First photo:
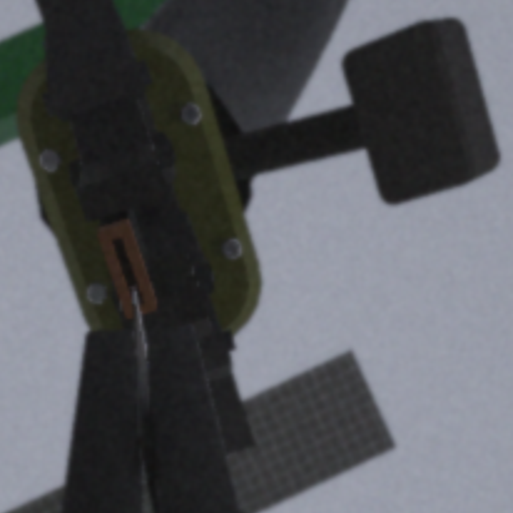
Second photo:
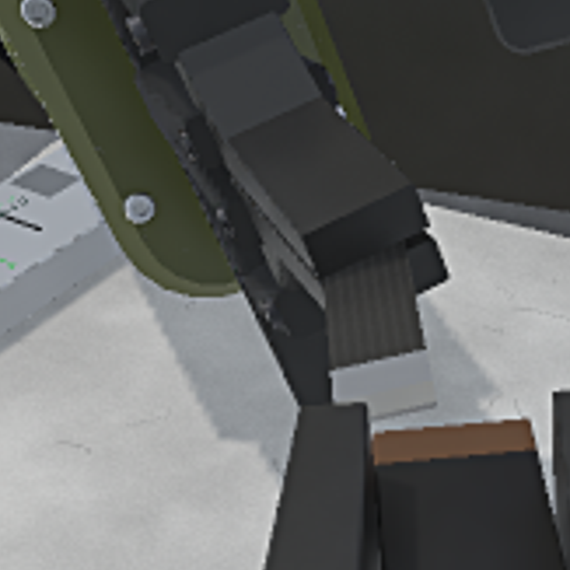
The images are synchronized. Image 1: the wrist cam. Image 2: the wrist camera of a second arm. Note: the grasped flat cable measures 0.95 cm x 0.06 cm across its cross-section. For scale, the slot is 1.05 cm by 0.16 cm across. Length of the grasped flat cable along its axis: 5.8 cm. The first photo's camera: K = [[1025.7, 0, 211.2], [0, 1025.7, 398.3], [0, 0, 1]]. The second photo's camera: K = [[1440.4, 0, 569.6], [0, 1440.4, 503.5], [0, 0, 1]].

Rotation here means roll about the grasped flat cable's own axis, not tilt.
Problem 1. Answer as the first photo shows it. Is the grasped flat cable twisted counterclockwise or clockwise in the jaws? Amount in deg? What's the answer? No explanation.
counterclockwise, 7°
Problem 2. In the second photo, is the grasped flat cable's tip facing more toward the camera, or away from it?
toward
